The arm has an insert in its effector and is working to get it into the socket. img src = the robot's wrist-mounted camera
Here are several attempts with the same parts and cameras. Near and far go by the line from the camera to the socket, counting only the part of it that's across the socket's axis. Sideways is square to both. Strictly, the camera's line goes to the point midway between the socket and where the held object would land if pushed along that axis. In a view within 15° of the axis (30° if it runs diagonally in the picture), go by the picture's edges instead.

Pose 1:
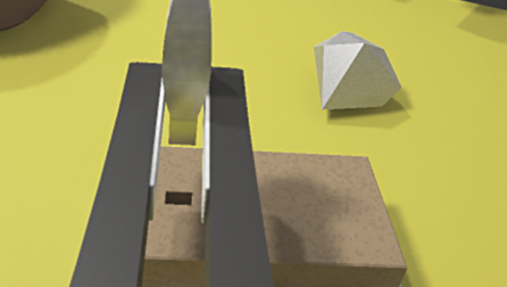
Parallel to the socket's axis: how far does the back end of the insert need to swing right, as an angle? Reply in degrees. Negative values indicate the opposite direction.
0

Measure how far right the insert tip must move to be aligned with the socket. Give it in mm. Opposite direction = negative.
0.0

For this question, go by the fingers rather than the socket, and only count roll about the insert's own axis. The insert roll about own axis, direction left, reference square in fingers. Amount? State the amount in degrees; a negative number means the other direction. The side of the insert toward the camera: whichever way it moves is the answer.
0

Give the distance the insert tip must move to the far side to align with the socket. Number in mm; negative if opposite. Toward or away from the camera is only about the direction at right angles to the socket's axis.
-0.1
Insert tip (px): (182, 139)
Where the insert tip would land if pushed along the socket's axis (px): (178, 197)

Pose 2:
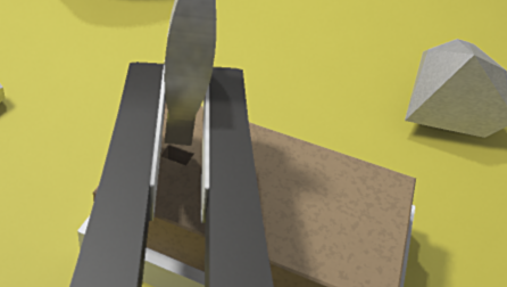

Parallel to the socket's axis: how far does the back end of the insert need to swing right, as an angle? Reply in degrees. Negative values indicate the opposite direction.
-4

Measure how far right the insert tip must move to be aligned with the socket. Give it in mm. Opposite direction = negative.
0.0

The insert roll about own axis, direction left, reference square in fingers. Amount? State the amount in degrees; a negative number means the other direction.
0

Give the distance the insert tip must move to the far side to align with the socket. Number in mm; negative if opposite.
0.1
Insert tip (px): (178, 139)
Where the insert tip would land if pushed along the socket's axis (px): (177, 154)

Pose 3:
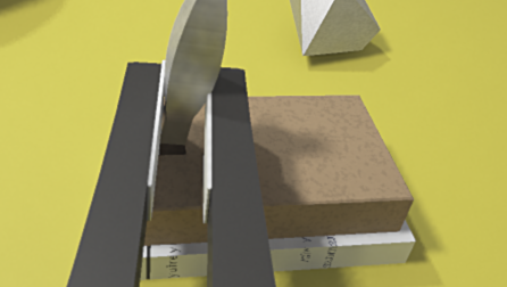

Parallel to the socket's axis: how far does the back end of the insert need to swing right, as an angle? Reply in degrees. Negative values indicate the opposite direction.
-9

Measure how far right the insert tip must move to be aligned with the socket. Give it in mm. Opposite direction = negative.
0.0

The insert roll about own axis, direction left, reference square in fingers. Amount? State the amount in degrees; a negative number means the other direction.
-8

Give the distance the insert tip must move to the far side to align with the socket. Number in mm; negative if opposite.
0.0
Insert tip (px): (171, 138)
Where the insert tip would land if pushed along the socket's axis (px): (170, 148)

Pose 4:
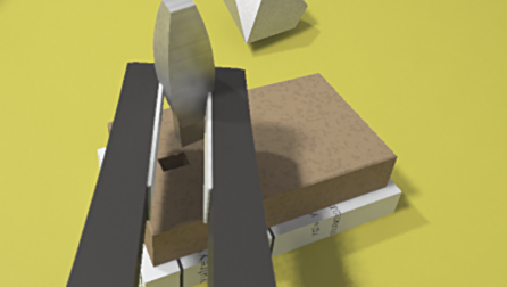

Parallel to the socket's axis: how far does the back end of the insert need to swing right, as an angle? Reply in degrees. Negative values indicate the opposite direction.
4

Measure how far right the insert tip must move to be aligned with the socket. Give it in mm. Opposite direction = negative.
-3.1

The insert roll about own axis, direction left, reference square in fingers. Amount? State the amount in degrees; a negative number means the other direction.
-27

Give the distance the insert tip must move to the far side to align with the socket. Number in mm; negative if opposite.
-1.2
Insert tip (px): (190, 137)
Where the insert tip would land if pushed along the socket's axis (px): (189, 157)

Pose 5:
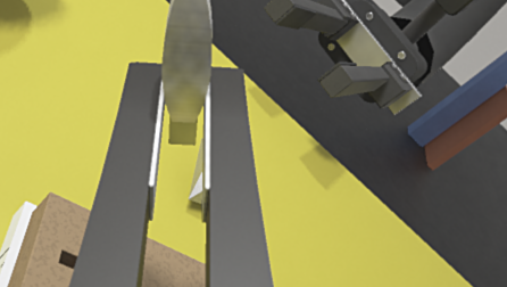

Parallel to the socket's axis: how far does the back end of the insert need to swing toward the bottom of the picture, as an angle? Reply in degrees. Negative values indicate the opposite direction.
29

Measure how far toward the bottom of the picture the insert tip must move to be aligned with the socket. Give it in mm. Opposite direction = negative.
1.8

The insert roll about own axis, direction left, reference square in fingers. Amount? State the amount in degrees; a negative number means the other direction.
0

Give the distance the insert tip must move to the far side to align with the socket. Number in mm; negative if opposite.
0.6
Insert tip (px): (182, 139)
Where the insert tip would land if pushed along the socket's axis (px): (64, 256)

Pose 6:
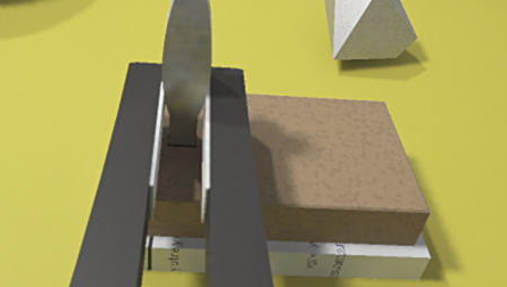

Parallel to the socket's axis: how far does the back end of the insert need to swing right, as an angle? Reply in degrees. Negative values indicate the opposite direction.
0

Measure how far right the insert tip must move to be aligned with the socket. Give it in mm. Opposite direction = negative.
0.0

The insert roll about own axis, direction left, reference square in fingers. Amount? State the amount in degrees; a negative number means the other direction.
0

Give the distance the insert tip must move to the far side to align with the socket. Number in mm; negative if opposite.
0.0
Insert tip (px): (182, 139)
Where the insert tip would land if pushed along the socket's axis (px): (182, 140)

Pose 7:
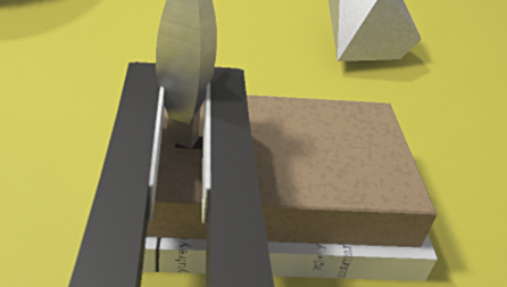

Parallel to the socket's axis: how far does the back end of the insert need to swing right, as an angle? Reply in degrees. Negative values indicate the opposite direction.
1

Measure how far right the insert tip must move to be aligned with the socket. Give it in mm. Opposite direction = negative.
1.2

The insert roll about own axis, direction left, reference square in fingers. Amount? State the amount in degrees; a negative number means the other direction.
24

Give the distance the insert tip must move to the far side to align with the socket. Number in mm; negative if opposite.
0.1
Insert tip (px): (182, 139)
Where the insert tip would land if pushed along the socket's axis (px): (182, 141)

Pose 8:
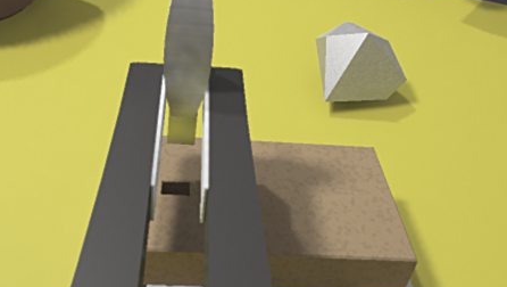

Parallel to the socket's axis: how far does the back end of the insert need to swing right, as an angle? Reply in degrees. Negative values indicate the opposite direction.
-1

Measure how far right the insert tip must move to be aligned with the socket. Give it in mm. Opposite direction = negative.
-0.4

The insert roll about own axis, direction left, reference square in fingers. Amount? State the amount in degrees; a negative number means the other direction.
0

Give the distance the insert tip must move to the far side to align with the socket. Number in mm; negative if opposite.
-1.5
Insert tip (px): (181, 140)
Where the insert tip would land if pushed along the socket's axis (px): (178, 182)
